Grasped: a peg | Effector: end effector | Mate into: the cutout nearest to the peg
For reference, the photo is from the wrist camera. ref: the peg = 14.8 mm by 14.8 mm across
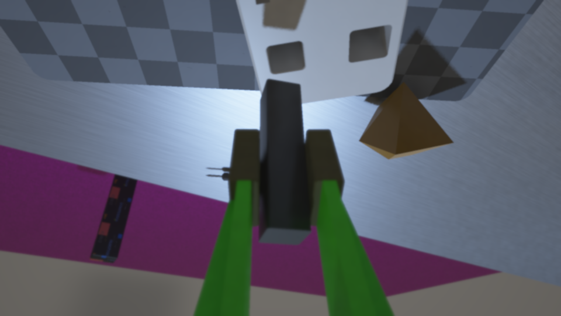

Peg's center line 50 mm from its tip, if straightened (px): [291, 197]
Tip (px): [279, 93]
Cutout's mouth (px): [286, 58]
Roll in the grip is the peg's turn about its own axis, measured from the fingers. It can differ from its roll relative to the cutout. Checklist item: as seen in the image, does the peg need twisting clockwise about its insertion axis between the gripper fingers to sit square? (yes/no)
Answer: No
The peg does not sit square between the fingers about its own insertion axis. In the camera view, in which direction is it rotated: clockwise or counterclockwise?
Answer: Clockwise
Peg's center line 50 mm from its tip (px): [282, 199]
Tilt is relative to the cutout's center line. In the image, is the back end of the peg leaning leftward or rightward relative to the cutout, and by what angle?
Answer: Leftward, 4°
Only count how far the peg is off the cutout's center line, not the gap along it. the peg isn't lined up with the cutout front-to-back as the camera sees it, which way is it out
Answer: forward, toward the camera
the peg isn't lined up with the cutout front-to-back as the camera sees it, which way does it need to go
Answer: back, away from the camera
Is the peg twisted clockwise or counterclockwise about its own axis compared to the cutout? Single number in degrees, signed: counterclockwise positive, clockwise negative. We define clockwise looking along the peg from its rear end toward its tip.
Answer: -23
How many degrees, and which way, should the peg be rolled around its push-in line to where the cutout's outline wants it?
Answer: 23° counterclockwise.
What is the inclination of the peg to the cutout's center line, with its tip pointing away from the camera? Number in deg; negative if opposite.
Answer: -1
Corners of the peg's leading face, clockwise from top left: [267, 78], [301, 84], [291, 106], [259, 101]
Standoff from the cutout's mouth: 22.7 mm
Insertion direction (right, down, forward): [-0.08, -0.83, 0.55]
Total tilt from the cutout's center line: 4°
